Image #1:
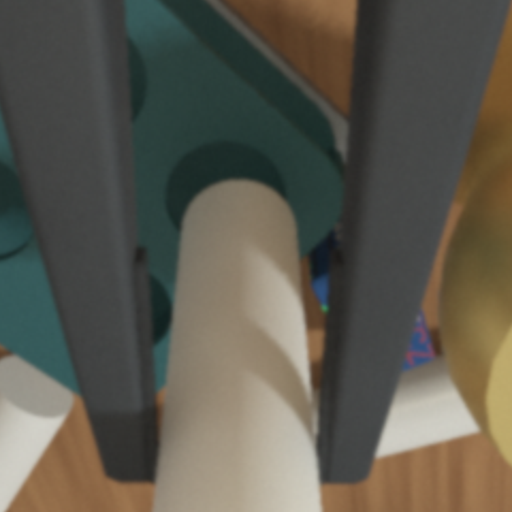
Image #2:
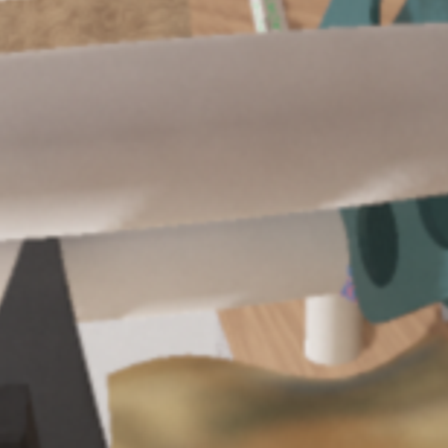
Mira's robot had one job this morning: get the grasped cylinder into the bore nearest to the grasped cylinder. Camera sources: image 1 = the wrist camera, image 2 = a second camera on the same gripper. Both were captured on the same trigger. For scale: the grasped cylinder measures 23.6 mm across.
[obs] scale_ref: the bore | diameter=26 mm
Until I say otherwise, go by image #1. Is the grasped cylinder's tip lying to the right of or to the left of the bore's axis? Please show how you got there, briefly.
Tip at (239, 233), bore at (225, 199)
Gap along the axis ≈ 11.5 mm
Pushed straight in, it lands at (239, 207)
Its miss has a component of 13.6 px to the right
Scale that way ≈ 4.65 px/mm
Offset = 13.6 / 4.65 = 2.9 mm
Answer: right

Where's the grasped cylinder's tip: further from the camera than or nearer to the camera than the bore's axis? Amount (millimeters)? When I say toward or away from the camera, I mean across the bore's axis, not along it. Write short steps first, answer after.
Image #1: tip at (239, 233), bore at (225, 199)
Image #2: tip at (331, 247), bore at (376, 236)
Let g be the gap along the axis, d the offset away from image #1's camera, and s the offset to the right in image #1
s ≈ 2.9 mm
In image #1 it looks 6.7 mm out along the axis: 0.44 g + 0.9 d - 0.01 s = 6.7
In image #2 it looks 11.8 mm out along the axis: 0.91 g + 0.33 d + 0.24 s = 11.8
Solving: g = 11.5 mm, d = 1.8 mm
Answer: further, 1.8 mm

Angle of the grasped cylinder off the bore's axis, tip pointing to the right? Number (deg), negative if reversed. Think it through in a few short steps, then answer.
Tip at (239, 233)
50 mm back along its center line: (237, 378)
If it were straight, that would be at (237, 378)
The difference has a component of 0.0 px to the right
At about 6.02 px/mm, that's 0.0 / 6.02 = 0.0 mm
Its rear end leans asin(0.0 / 50) = 0° that way
Answer: 0

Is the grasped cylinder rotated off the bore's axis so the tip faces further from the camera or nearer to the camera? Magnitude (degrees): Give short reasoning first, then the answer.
If it were straight, the grasped cylinder would be seen about 28° from end-on
It's seen about 28° from end-on
Its rear end leans 28 - 28 = 0°
Answer: 0 deg
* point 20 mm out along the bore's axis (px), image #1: (224, 245)
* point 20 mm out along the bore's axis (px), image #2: (303, 246)
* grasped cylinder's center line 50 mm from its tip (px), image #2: (135, 269)
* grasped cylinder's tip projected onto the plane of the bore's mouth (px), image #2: (371, 242)
